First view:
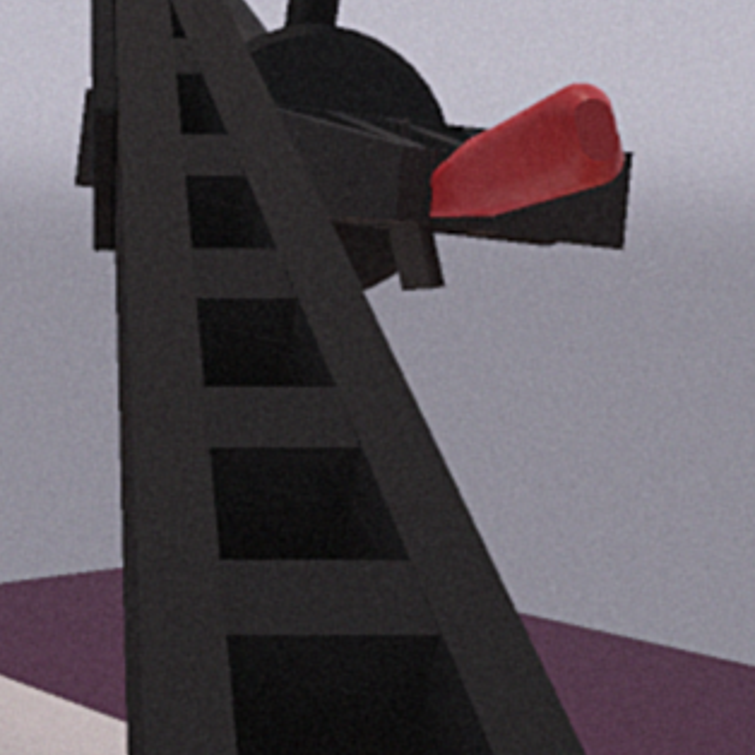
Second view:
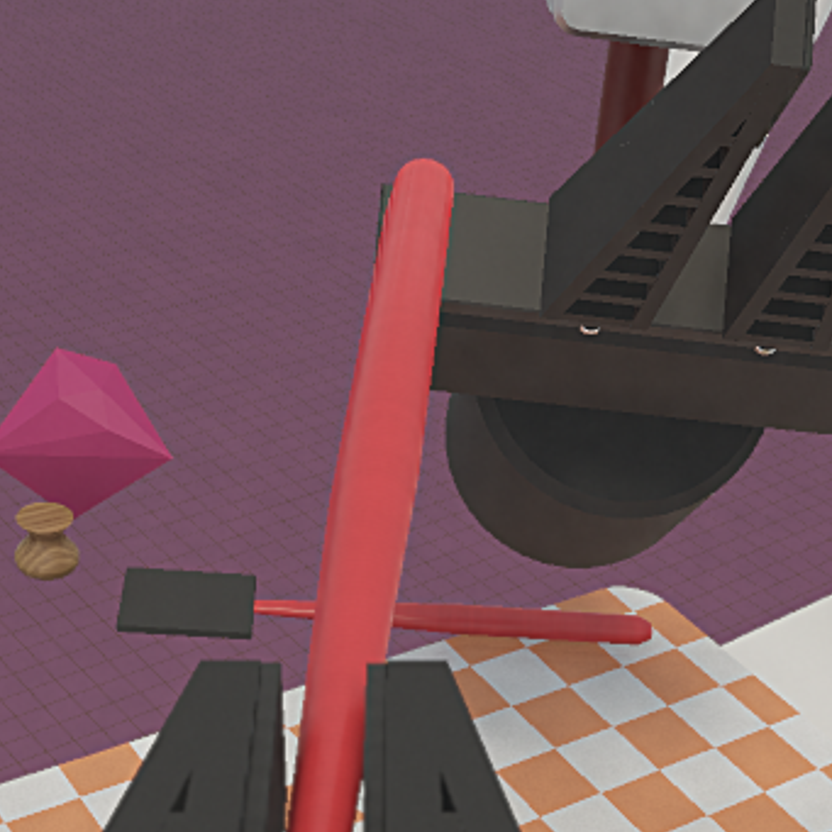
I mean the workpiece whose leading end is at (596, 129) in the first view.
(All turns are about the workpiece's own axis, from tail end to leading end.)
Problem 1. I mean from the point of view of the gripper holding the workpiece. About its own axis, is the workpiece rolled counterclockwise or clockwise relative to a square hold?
clockwise
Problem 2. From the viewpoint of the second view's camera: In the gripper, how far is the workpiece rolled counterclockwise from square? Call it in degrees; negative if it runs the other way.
-16.7
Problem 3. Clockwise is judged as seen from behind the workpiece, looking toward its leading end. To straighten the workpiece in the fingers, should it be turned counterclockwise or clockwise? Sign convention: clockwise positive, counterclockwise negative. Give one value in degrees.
-16.7
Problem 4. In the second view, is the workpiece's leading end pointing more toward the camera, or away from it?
away
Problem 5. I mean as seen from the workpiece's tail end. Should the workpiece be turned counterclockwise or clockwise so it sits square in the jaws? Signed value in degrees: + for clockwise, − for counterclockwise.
-16.7
